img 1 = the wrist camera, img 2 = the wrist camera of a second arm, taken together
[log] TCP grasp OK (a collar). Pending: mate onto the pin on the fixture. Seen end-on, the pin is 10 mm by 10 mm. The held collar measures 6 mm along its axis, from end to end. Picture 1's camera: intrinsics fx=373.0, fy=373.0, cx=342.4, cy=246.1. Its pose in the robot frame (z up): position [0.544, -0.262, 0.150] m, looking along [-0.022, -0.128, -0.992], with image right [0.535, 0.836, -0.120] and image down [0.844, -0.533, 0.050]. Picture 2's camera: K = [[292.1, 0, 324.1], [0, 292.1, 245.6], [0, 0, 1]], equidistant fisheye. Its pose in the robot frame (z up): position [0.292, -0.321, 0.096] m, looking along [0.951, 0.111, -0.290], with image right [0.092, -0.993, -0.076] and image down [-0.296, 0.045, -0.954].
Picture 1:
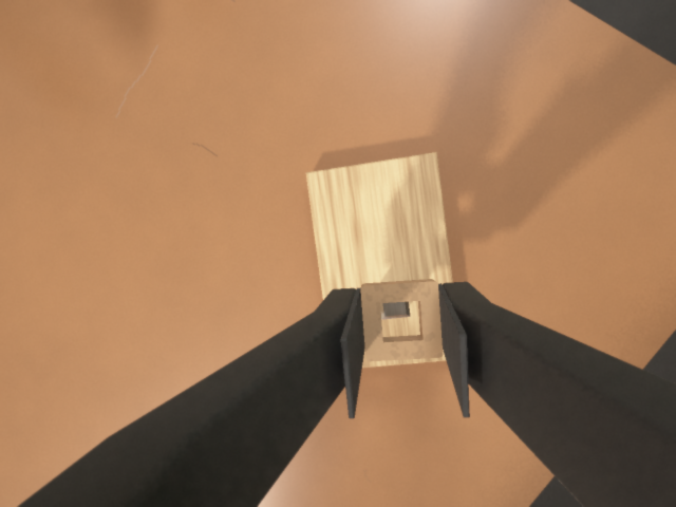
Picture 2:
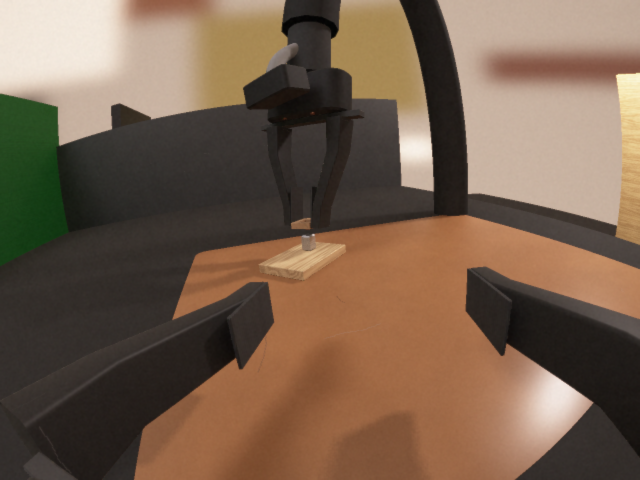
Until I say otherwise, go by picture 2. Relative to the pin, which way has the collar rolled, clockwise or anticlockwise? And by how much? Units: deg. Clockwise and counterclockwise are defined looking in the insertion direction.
3.2° clockwise
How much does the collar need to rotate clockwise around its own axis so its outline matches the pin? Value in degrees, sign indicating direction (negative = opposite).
-3.2
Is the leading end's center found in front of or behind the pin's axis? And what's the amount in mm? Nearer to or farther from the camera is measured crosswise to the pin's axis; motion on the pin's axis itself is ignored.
3 mm behind
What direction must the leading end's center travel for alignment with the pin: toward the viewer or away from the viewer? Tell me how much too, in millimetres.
3 mm toward
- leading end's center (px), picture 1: [399, 317]
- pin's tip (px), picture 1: [394, 304]
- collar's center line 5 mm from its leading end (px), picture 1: [401, 321]
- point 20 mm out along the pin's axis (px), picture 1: [395, 319]
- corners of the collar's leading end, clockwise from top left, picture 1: [360, 283], [434, 278], [439, 351], [366, 355]
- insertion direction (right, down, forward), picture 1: [0.12, -0.05, 0.99]
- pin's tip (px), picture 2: [307, 234]
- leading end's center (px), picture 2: [307, 226]
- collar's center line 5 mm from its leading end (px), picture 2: [306, 221]
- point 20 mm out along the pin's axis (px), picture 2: [306, 214]
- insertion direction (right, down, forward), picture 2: [0.08, 0.95, 0.29]
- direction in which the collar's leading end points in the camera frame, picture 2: [0.13, 0.96, 0.26]
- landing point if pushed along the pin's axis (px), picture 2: [308, 234]
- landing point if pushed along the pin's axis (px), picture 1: [399, 311]
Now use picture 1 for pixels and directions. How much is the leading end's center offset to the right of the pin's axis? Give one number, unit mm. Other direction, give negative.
2
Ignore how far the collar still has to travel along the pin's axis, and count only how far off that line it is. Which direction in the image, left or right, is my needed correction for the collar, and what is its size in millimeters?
Left, 2 mm
